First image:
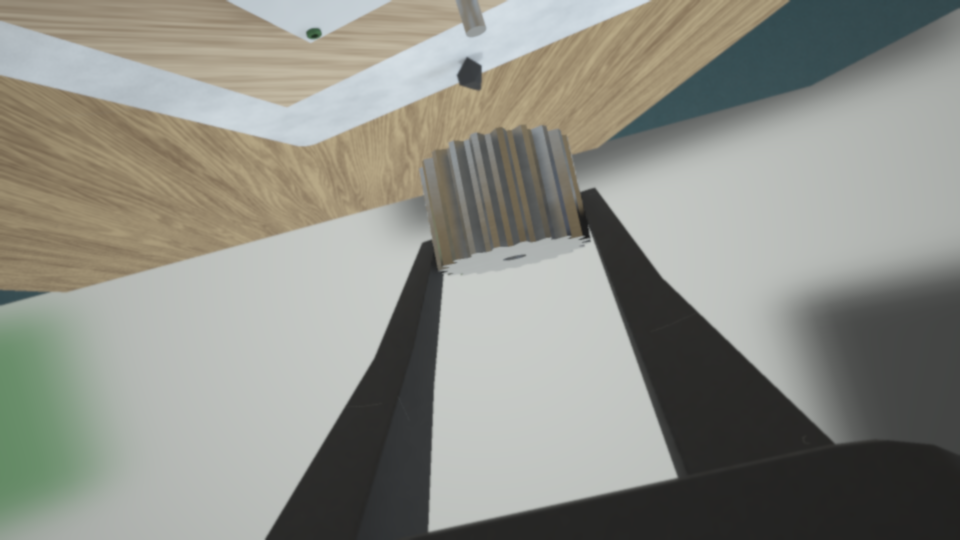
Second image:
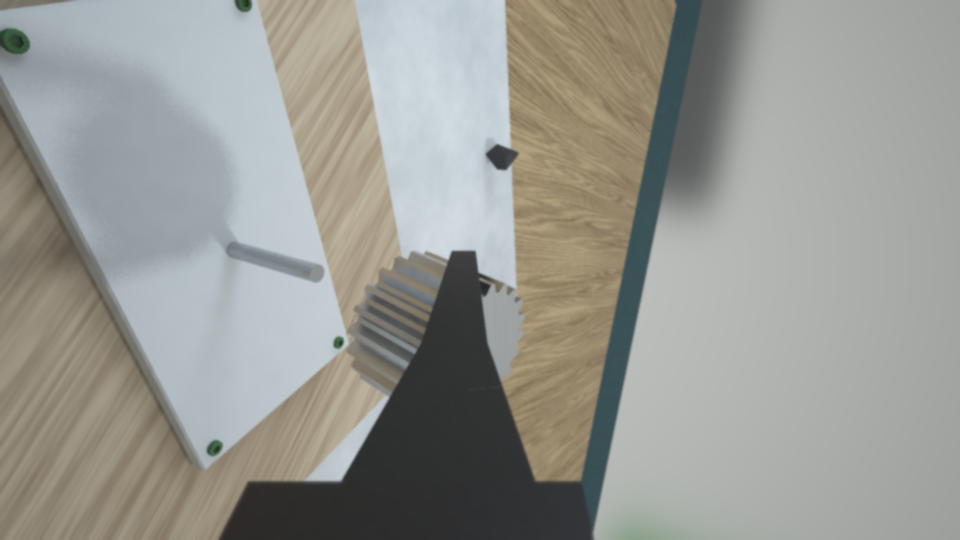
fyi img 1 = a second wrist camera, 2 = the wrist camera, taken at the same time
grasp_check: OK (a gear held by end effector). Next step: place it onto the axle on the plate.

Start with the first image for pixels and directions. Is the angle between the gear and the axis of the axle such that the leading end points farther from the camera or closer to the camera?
farther

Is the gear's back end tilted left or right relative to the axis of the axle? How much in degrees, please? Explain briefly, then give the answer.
Leading end at [493, 158]
20 mm back along its center line: [510, 240]
If it were straight, that would be at [518, 240]
The difference has a component of 7.5 px left
At about 4.36 px/mm, that's 7.5 / 4.36 = 1.7 mm
Its back end leans asin(1.7 / 20) = 5° that way, so its leading end points right
=> 5° left
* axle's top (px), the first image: [476, 31]
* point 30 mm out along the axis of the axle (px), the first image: [514, 152]
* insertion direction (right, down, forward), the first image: [-0.29, -0.96, 0.03]
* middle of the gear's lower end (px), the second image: [403, 318]
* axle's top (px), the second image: [317, 273]
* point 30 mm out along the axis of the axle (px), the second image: [405, 298]
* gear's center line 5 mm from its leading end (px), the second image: [418, 325]
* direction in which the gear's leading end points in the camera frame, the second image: [-0.78, -0.31, 0.55]
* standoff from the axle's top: 29.8 mm
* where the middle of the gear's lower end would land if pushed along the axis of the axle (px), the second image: [316, 291]
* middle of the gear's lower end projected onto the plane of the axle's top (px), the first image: [456, 37]

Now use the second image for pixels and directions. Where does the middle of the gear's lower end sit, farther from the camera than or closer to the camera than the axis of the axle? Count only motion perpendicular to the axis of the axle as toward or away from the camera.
farther

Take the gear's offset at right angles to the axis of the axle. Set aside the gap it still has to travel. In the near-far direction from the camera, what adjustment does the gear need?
Move it nearer the camera.

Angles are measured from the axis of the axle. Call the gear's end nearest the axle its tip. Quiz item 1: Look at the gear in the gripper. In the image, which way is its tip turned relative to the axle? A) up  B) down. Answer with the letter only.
A

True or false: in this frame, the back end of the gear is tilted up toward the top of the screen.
False
